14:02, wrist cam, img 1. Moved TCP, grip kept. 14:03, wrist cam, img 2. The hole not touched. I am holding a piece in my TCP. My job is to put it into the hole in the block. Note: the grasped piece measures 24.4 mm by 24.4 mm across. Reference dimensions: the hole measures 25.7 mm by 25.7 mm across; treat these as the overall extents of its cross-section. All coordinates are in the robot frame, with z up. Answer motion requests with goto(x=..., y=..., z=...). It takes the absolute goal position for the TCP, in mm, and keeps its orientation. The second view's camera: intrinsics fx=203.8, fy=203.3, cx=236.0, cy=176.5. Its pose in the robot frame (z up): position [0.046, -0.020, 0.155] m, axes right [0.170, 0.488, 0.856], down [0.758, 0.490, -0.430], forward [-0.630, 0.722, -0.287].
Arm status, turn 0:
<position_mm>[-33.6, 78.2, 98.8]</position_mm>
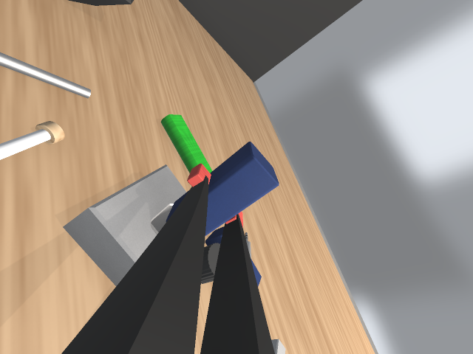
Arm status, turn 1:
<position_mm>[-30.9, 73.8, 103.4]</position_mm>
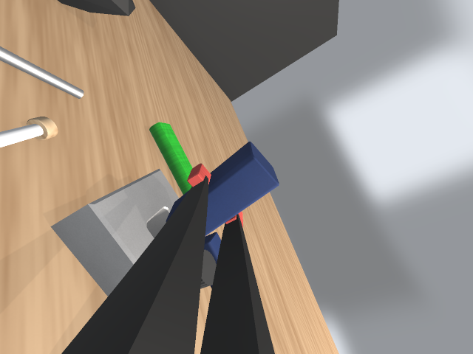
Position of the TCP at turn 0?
[-33.6, 78.2, 98.8]
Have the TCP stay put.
goto(x=-30.9, y=73.8, z=103.4)
